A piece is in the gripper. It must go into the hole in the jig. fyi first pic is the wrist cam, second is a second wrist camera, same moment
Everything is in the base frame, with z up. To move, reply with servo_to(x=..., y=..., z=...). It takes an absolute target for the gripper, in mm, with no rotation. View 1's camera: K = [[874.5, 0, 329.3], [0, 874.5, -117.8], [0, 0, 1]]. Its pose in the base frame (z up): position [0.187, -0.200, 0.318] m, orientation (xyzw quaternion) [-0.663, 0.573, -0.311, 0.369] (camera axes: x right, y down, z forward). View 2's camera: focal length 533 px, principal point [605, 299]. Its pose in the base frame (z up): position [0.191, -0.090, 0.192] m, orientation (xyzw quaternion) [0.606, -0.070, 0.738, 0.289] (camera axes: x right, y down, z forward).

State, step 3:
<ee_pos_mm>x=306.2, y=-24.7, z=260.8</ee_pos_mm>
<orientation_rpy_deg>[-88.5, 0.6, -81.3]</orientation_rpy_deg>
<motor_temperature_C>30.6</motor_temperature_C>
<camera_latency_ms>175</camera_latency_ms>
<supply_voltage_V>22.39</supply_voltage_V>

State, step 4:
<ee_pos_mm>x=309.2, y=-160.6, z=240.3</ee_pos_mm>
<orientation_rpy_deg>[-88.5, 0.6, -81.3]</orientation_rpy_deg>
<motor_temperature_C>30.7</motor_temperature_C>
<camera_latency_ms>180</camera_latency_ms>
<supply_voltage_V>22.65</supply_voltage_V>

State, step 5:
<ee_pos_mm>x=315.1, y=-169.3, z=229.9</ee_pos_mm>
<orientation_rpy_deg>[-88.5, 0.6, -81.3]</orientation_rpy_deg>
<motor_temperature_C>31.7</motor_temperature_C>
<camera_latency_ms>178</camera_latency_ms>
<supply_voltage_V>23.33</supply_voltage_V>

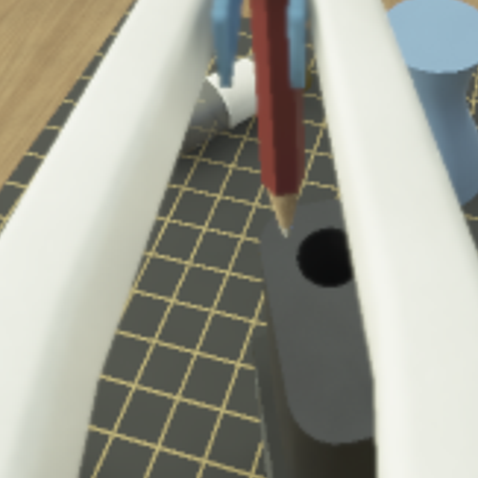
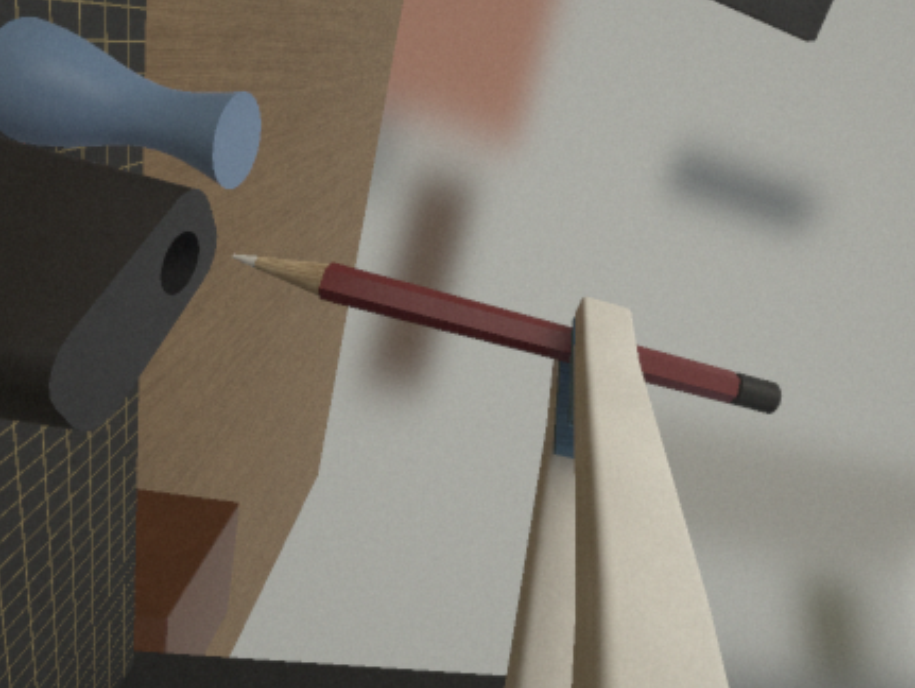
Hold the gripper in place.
servo_to(x=315.1, y=-169.3, z=229.9)
